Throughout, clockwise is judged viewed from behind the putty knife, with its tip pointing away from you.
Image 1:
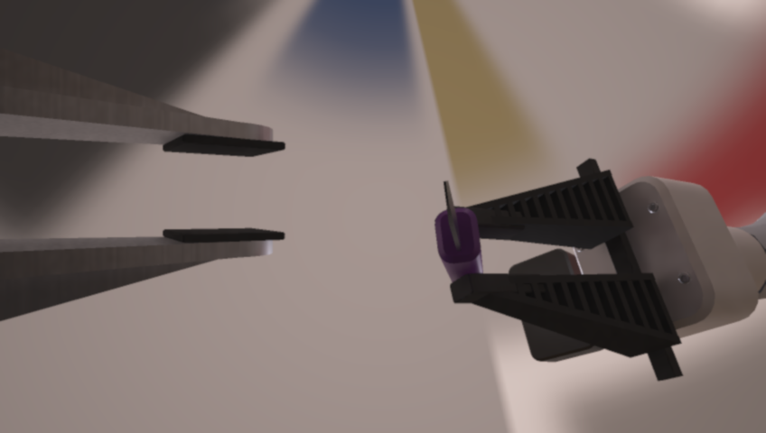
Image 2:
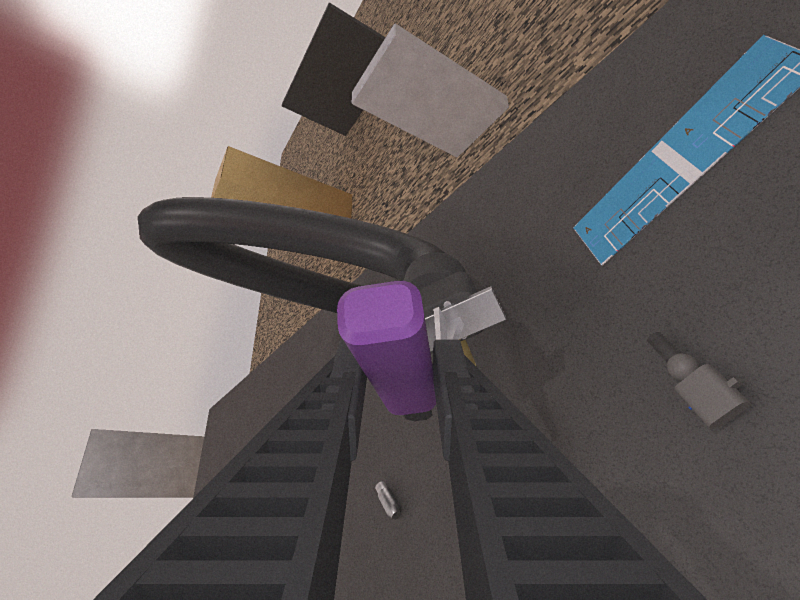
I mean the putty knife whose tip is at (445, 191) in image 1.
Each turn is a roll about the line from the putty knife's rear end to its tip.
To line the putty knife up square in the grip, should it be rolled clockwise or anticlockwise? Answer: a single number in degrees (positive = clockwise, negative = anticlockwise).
+6.0
